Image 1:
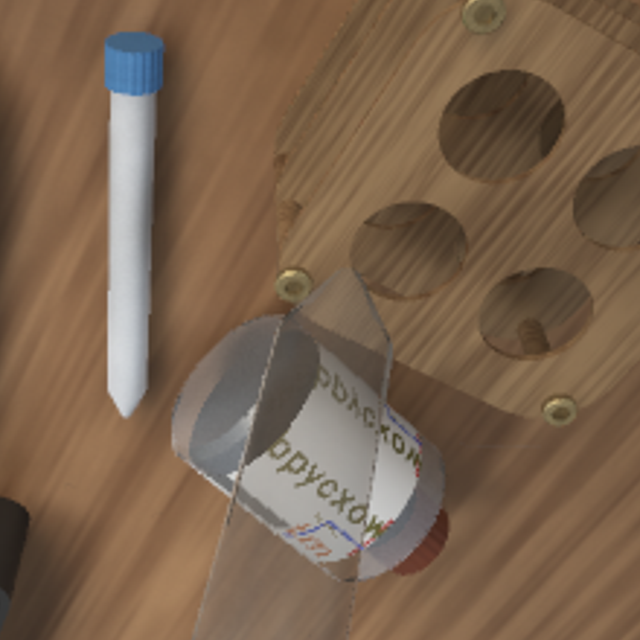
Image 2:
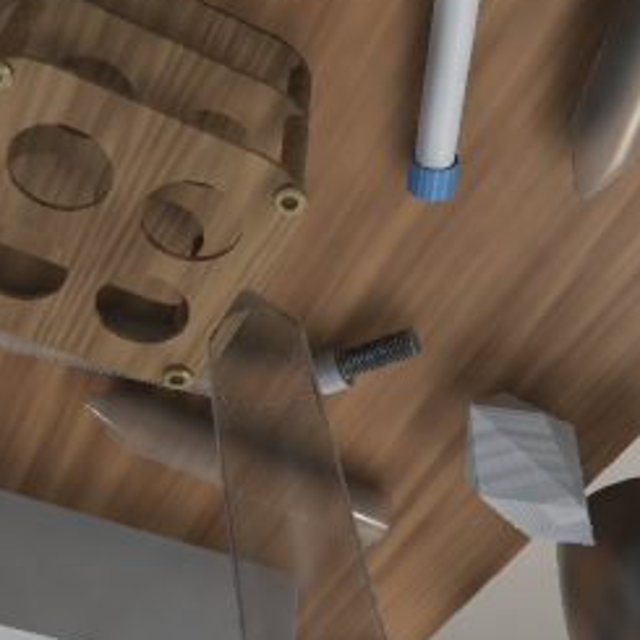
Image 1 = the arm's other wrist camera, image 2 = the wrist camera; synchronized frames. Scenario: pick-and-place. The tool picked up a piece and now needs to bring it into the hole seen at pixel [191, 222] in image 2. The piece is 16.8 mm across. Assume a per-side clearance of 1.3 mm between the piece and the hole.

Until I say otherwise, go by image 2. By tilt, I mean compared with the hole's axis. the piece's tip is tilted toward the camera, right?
no

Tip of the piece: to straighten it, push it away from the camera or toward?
Toward

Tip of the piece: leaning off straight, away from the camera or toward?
Away

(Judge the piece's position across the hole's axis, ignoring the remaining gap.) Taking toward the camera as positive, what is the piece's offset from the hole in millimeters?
-3 mm

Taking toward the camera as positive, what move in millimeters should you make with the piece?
3 mm

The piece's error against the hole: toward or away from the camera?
Away

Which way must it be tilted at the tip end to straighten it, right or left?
right

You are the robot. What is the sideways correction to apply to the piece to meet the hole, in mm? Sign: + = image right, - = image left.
-12 mm
